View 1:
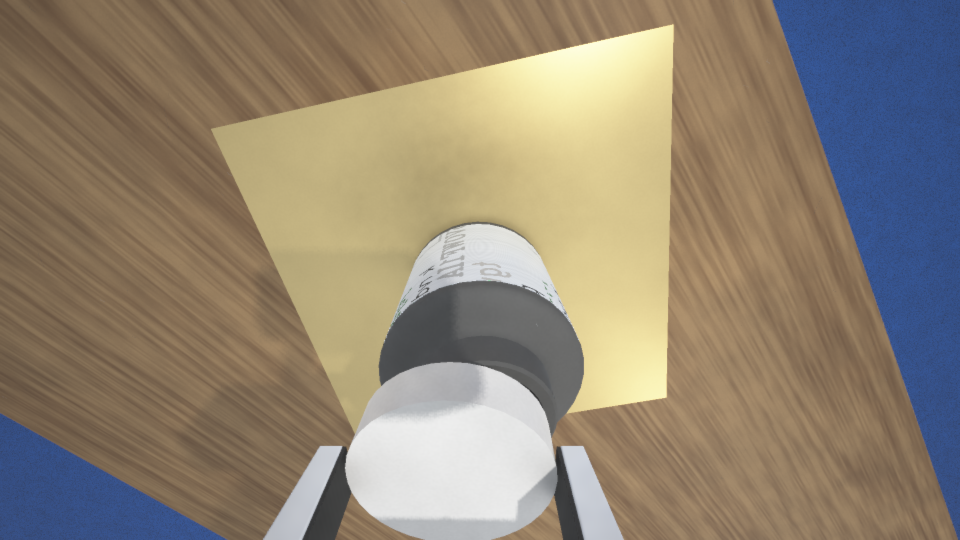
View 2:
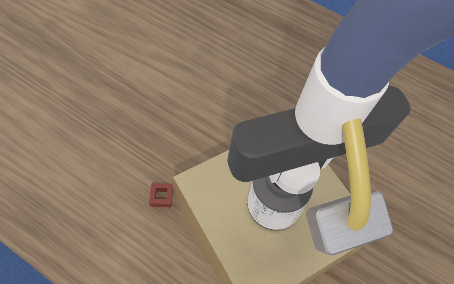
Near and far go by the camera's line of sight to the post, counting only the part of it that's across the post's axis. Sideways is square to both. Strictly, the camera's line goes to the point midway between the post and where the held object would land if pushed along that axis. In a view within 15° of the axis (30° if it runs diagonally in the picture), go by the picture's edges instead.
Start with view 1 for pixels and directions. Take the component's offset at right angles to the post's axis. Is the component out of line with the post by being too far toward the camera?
Yes

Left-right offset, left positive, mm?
7.2 mm

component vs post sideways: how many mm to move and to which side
7.2 mm, right

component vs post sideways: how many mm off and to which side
7.2 mm, left

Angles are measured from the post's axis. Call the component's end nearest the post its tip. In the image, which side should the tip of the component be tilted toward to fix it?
Left

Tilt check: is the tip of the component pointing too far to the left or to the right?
right
